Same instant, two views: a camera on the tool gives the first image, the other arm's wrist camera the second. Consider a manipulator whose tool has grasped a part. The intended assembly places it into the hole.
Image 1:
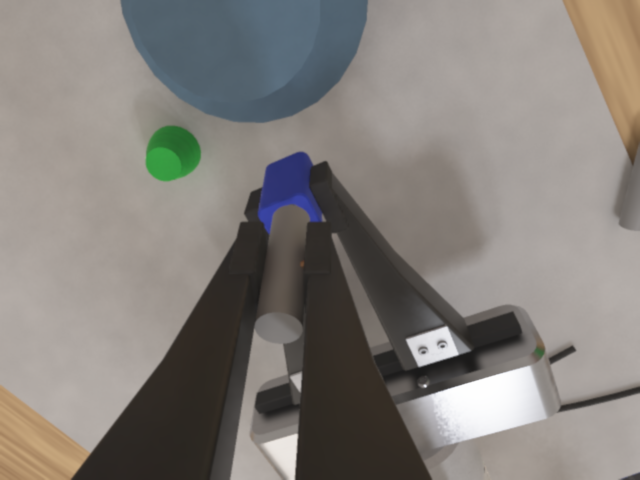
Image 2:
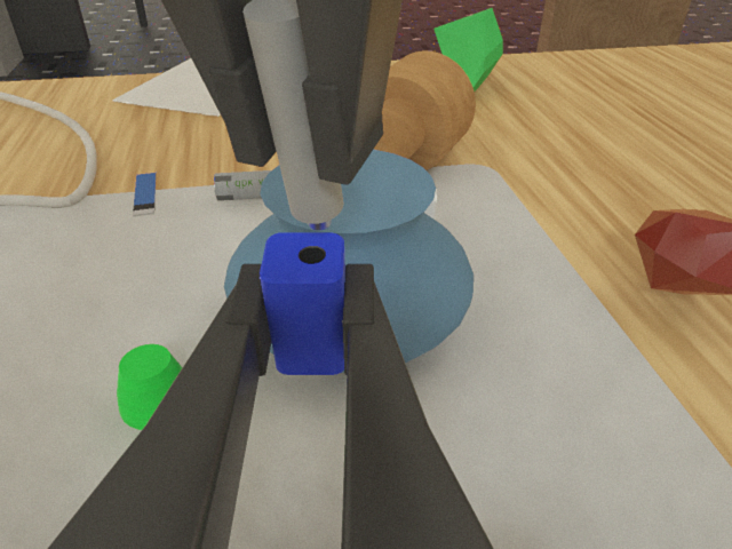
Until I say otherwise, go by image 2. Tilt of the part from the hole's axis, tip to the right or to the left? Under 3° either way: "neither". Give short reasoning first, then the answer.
Tip at (320, 222)
30 mm back along its center line: (298, 107)
If it were straight, that would be at (311, 100)
The difference has a component of 14.1 px to the left
At about 5.22 px/mm, that's 14.1 / 5.22 = 2.7 mm
Its rear end leans asin(2.7 / 30) = 5° that way, so its tip points to the right
So: Right
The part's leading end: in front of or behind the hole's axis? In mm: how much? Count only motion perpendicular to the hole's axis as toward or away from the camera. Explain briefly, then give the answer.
Image 2: tip at (320, 222), hole at (312, 254)
Image 1: tip at (292, 210), hole at (295, 218)
Let g be the gap along the axis, d the offset away from image 2's camera, and s the offset to the right in image 2
s ≈ 2.4 mm
In image 2 it looks 7.2 mm out along the axis: 0.75 g + 0.66 d - 0.01 s = 7.2
In image 1 it looks -2.6 mm out along the axis: 0.53 g - 0.7 d - 0.48 s = -2.6
Solving: g = 4.7 mm, d = 5.6 mm
So: 5.6 mm behind
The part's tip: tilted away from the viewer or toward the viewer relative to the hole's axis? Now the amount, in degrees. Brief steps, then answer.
If it were straight, the part would be seen about 52° from end-on
It's seen about 48° from end-on
Its rear end leans 52 - 48 = 4° toward the viewer, so its tip points away from the viewer
So: 4° away
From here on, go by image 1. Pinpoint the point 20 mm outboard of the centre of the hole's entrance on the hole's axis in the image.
(294, 253)
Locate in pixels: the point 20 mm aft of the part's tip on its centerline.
(287, 251)
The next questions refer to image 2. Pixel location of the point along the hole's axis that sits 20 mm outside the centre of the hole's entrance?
(305, 181)
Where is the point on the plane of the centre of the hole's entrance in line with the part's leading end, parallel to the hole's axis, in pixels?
(321, 238)
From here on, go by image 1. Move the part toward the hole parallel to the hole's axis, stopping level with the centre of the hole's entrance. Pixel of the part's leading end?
(292, 203)
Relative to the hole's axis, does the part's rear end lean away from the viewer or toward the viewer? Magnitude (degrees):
6° away
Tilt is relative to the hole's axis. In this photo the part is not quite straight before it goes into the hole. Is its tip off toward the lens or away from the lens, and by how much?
Toward the lens, 6°
